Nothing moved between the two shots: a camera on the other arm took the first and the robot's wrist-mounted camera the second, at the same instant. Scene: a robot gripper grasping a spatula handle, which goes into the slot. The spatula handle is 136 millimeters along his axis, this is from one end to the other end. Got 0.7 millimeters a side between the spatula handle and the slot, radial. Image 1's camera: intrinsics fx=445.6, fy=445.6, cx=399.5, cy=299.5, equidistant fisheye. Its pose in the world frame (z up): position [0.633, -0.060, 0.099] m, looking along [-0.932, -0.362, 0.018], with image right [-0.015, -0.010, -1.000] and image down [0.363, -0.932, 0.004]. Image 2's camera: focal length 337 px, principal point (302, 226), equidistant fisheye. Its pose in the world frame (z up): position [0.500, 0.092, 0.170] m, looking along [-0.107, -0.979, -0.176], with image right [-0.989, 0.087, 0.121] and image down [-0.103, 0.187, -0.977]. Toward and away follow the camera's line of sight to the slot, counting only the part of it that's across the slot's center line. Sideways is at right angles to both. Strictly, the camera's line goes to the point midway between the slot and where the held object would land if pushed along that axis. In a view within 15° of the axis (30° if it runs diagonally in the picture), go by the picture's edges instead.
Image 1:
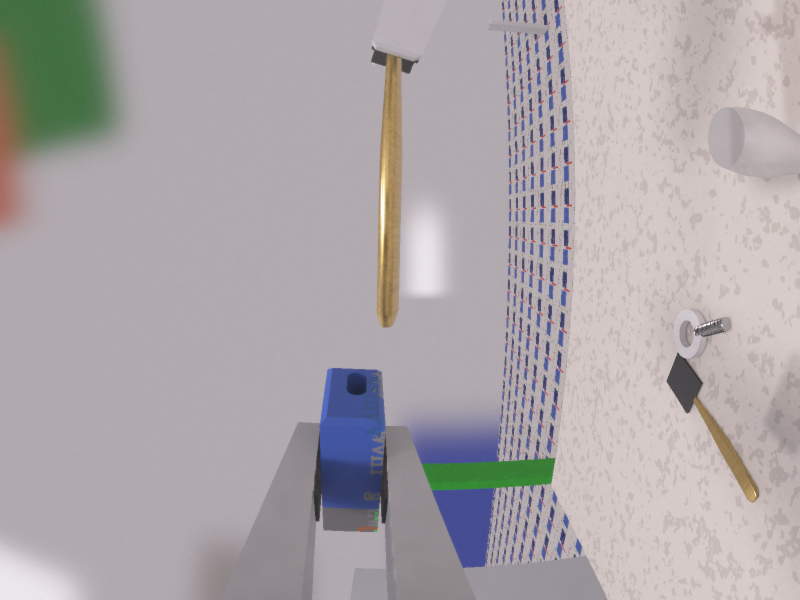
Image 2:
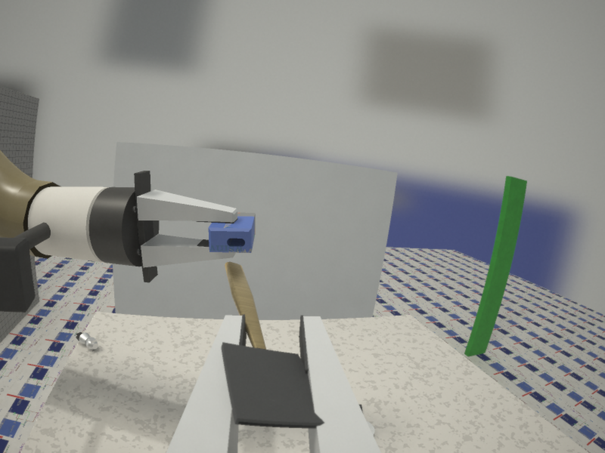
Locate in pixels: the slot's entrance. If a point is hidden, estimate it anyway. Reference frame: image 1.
(356, 383)
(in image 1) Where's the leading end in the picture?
(387, 325)
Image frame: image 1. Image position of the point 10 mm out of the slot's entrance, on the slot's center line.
(357, 354)
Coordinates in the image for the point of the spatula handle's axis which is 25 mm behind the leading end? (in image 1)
(389, 236)
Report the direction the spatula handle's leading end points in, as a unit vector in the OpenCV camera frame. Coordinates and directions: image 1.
[-0.02, 0.99, 0.15]
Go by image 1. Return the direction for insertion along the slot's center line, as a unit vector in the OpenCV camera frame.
[-0.08, 0.93, 0.36]
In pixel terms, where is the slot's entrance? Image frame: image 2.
(235, 242)
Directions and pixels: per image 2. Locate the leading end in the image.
(232, 264)
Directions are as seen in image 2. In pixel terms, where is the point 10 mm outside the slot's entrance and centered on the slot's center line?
(234, 247)
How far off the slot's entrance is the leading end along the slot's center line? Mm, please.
19.8 mm
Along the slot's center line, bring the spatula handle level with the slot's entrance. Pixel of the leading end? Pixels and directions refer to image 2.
(236, 253)
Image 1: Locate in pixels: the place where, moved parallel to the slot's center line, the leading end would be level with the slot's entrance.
(383, 384)
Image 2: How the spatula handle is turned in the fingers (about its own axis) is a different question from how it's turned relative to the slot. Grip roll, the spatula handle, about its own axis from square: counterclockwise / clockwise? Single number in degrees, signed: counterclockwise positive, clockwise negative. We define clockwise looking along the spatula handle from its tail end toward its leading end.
-18
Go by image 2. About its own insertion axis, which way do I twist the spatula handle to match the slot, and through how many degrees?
Counterclockwise, through 18 degrees.
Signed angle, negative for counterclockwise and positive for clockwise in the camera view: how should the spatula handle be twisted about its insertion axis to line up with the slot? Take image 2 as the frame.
-18°
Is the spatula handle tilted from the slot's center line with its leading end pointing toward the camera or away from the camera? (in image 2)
away
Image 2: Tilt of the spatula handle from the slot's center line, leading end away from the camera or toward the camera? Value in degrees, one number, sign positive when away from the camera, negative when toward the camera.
+6
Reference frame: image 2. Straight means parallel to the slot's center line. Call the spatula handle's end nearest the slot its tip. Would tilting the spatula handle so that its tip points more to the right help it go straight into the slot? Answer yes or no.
yes
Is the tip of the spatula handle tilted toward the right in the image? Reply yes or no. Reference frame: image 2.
no
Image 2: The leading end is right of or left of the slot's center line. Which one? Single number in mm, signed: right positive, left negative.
+2.5
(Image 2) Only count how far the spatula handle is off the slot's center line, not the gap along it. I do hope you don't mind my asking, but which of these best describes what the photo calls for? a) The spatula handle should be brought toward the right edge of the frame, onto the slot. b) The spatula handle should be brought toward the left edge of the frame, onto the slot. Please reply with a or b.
b
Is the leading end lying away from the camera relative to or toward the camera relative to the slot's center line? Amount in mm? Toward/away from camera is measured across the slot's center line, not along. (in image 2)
7.6 mm away
